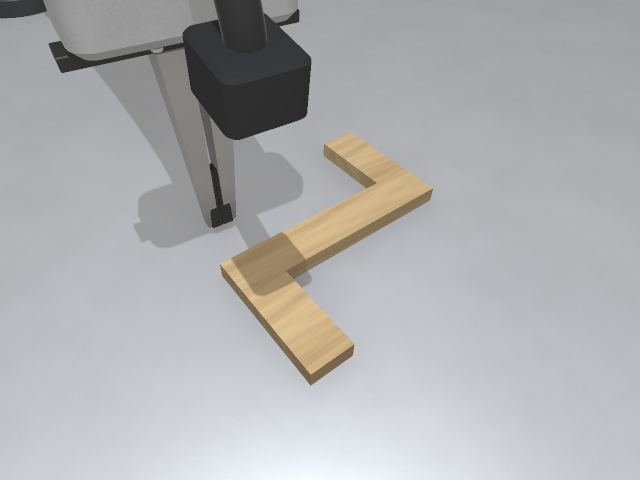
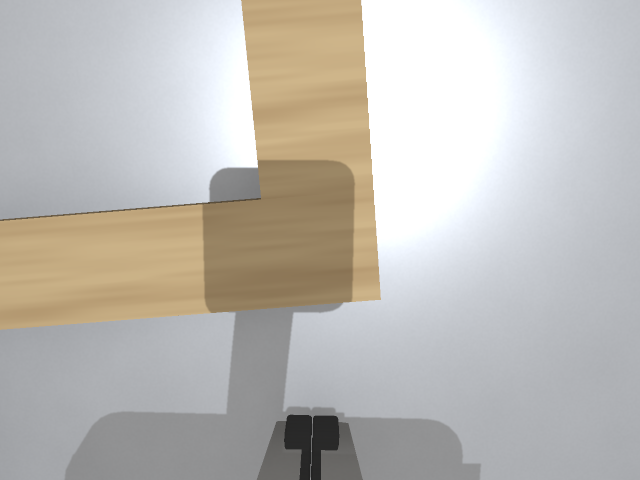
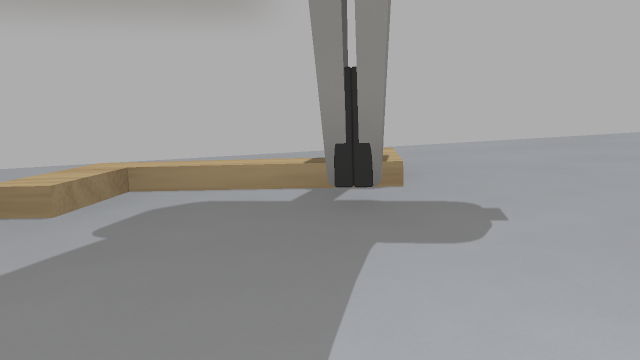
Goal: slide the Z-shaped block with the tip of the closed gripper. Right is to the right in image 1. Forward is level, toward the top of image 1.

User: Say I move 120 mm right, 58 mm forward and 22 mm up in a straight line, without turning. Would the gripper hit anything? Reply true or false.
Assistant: false
